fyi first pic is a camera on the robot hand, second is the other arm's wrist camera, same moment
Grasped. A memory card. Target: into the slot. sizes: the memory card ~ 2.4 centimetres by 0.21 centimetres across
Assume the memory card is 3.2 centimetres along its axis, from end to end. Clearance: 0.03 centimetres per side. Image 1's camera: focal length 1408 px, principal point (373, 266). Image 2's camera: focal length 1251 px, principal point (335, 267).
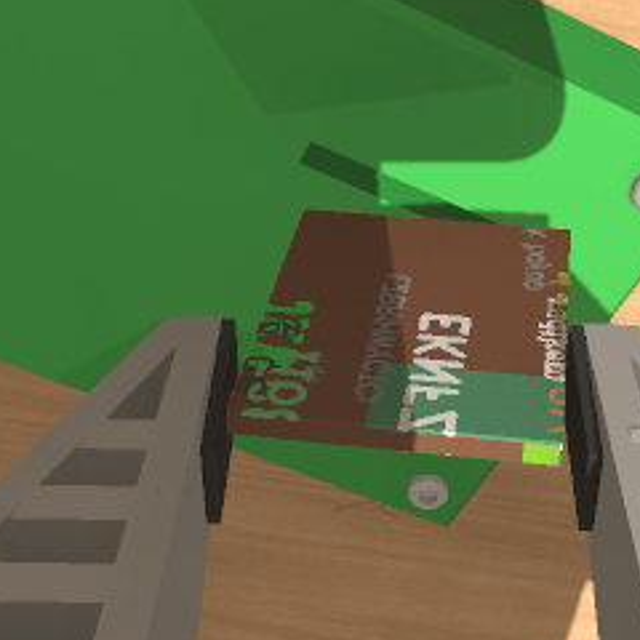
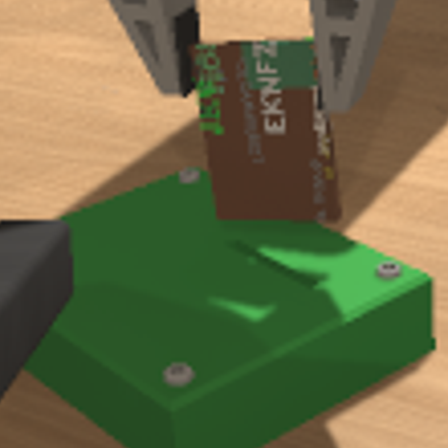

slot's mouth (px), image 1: (420, 202)
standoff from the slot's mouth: 7.7 mm
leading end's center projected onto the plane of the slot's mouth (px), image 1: (434, 181)
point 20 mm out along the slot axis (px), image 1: (422, 335)
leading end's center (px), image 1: (435, 228)
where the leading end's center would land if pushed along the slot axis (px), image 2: (282, 257)
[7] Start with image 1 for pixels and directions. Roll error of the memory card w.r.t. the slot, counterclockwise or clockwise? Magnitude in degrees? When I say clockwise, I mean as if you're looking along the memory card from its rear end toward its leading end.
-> 26° counterclockwise
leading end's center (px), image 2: (278, 219)
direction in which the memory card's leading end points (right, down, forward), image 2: [0.12, 0.93, 0.34]
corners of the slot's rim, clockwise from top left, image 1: (310, 141), (538, 241), (524, 260), (298, 162)
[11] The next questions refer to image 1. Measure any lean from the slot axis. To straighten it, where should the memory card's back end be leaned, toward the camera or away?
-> It should be leaned away from the camera.
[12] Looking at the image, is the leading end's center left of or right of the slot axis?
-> right
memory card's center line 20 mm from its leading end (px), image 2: (263, 110)
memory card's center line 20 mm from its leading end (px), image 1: (410, 348)
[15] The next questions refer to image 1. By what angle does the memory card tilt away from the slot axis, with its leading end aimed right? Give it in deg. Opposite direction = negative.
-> 6
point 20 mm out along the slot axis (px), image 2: (260, 161)
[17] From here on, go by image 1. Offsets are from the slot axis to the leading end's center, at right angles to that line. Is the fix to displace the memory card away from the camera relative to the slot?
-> Yes
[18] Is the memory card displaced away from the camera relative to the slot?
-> No
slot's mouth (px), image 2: (270, 262)
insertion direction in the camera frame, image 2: [0.06, 0.88, 0.48]
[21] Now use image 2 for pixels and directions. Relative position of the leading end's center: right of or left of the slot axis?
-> right
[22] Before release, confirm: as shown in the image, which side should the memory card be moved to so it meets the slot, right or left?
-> Left
